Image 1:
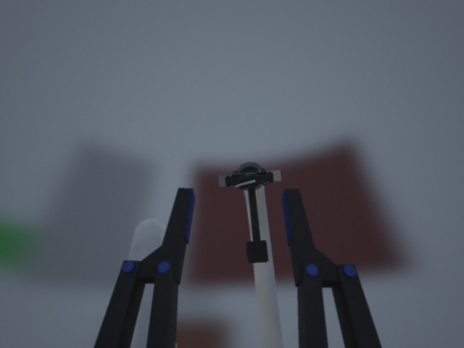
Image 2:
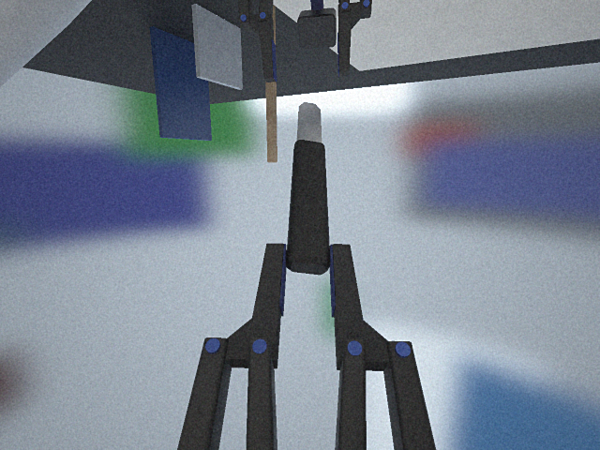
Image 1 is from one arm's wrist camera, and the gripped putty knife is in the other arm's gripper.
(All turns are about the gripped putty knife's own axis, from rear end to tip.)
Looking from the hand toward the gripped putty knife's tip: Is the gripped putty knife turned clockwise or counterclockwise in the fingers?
clockwise
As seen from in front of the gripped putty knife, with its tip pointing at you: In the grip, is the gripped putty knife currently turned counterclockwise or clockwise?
counterclockwise
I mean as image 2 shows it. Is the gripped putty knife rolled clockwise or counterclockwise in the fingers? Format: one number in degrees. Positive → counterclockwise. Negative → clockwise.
-10
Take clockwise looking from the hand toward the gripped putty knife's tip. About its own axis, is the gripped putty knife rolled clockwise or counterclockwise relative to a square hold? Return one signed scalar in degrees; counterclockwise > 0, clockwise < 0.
-10
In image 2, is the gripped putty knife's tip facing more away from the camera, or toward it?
away
